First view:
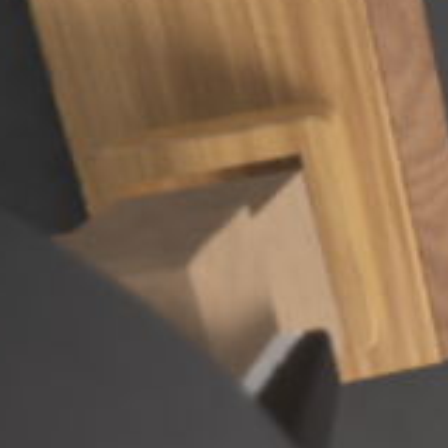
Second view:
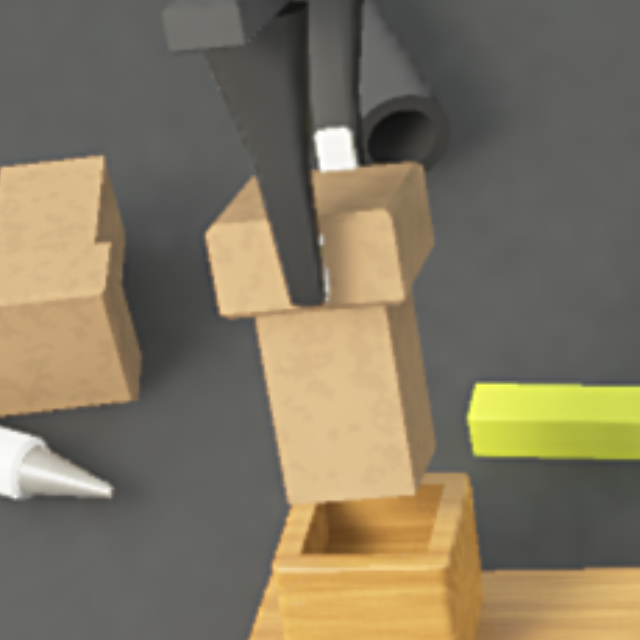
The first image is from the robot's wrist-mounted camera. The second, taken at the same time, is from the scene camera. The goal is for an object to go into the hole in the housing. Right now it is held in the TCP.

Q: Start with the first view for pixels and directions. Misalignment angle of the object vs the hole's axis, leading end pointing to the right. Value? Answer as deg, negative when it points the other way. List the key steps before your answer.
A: Leading end at [234, 272]
10 mm back along its center line: [207, 302]
If it were straight, that would be at [222, 293]
The difference has a component of 16.6 px to the left
At about 10.45 px/mm, that's 16.6 / 10.45 = 1.6 mm
Its tail end leans asin(1.6 / 10) = 9° that way, so its leading end points to the right
Final answer: 9
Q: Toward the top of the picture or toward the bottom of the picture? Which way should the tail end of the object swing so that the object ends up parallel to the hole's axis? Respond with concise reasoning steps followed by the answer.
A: Leading end at [234, 272]
10 mm back along its center line: [207, 302]
If it were straight, that would be at [222, 293]
The difference has a component of 9.3 px toward the bottom of the picture
At about 9.89 px/mm, that's 9.3 / 9.89 = 0.9 mm
Its tail end leans asin(0.9 / 10) = 5° that way, so its leading end points toward the top of the picture
Final answer: Up
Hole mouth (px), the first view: [232, 257]
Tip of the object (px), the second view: [364, 475]
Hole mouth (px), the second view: [373, 519]
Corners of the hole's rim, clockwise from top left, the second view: [321, 486], [444, 483], [427, 553], [299, 555]
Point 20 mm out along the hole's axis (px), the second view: [357, 408]
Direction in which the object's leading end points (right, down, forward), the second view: [0.11, 0.93, 0.35]
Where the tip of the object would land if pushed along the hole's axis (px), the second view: [370, 523]
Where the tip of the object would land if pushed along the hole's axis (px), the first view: [244, 256]
